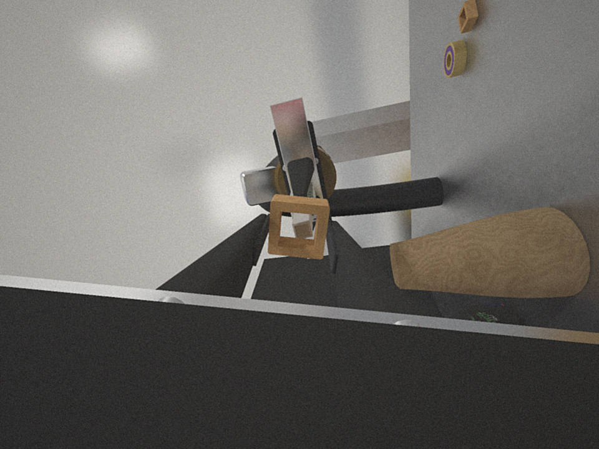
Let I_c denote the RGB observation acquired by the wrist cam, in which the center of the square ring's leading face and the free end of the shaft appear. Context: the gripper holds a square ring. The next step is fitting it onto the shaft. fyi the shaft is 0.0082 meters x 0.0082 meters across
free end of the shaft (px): (302, 231)
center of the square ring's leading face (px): (298, 221)
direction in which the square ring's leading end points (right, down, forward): [0.03, -0.35, 0.94]
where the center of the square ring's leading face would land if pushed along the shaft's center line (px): (298, 219)
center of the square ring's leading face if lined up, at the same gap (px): (302, 233)
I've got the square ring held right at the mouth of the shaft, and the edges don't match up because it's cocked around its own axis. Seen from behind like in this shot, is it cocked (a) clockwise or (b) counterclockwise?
a
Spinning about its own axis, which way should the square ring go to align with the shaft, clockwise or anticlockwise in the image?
It should go anticlockwise.
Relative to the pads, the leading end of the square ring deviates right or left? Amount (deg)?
0.0°
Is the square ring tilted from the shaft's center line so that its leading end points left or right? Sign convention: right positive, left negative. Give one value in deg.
0.0
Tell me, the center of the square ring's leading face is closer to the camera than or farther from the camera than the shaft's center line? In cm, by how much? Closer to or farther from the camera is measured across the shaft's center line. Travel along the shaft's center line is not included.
closer, 0.55 cm
